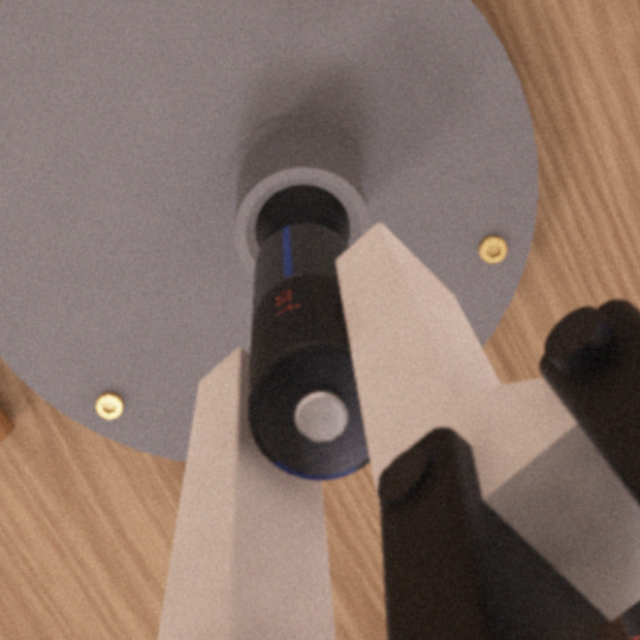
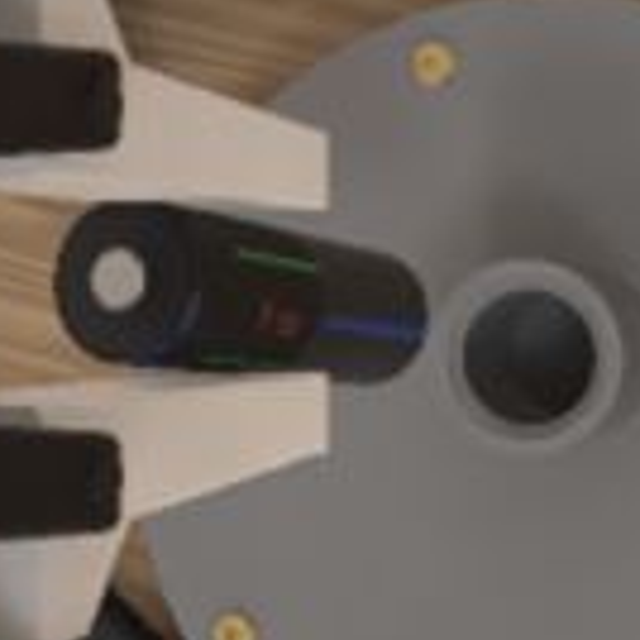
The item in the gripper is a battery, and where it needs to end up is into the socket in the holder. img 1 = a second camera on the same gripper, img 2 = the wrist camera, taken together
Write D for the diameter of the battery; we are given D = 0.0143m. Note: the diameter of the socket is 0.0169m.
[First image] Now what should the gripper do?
Tilt the battery's rear end 7° further from the camera, pivoting on its tip. Move the battery 9 mm further from the camera. Then push it straight in.
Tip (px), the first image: (305, 272)
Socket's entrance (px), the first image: (303, 232)
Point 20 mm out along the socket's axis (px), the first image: (307, 277)
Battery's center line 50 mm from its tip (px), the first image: (320, 413)
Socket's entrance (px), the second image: (525, 357)
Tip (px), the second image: (367, 318)
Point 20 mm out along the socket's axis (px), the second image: (481, 363)
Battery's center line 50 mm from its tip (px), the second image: (123, 279)
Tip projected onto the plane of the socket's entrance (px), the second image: (468, 314)
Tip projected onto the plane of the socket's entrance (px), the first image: (296, 184)
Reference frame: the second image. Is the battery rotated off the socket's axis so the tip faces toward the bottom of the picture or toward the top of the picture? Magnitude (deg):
Down, 4°
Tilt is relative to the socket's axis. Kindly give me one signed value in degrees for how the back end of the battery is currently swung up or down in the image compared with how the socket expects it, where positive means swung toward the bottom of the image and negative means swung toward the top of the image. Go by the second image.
-4°
